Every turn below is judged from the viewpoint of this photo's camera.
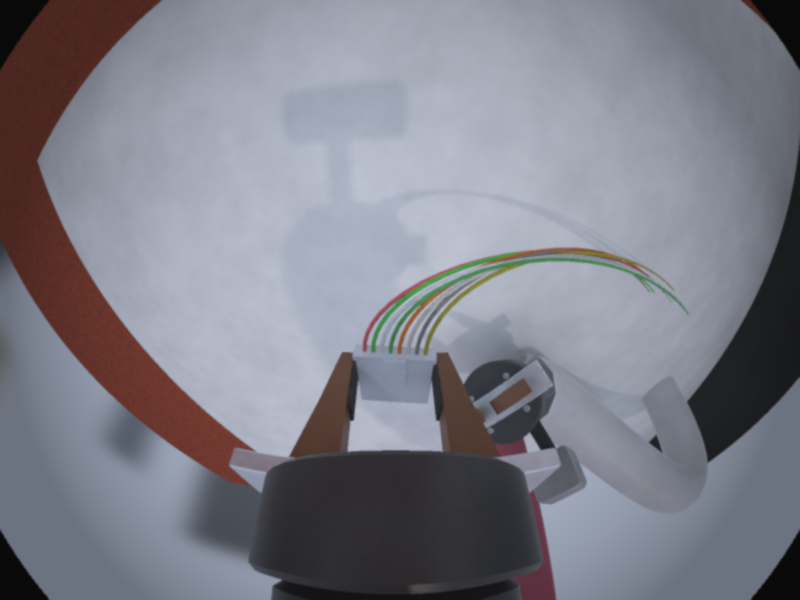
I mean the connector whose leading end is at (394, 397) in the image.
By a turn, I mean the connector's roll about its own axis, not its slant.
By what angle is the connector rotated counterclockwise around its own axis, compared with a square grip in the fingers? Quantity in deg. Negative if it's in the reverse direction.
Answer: -4

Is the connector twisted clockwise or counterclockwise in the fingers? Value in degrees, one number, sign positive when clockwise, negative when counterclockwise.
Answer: +4

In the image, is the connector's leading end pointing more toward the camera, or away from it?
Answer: away
